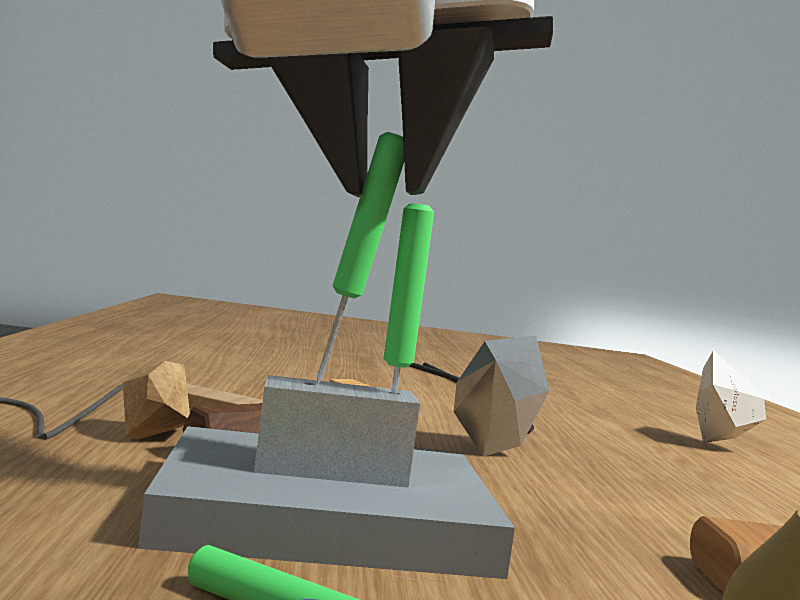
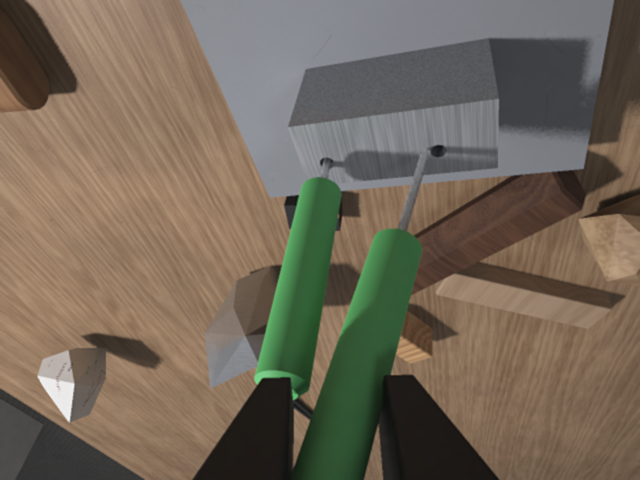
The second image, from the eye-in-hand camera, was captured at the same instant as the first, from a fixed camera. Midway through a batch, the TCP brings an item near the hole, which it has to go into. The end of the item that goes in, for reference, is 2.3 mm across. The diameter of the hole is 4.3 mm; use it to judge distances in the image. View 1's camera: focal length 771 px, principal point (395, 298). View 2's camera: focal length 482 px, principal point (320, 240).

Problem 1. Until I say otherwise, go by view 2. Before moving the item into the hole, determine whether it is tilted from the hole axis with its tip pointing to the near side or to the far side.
Far side

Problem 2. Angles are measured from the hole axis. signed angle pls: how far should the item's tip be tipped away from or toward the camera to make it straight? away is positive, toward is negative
-2°
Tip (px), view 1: (317, 384)
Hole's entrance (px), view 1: (308, 383)
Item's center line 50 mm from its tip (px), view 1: (359, 252)
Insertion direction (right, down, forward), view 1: [-0.13, 0.99, 0.06]
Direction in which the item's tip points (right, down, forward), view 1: [-0.31, 0.95, 0.09]
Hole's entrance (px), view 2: (438, 151)
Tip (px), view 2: (426, 149)
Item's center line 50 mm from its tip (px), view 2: (382, 295)
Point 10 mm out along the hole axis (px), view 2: (439, 175)
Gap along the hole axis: 0.2 mm
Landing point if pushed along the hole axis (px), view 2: (426, 148)
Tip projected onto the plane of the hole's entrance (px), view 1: (317, 385)
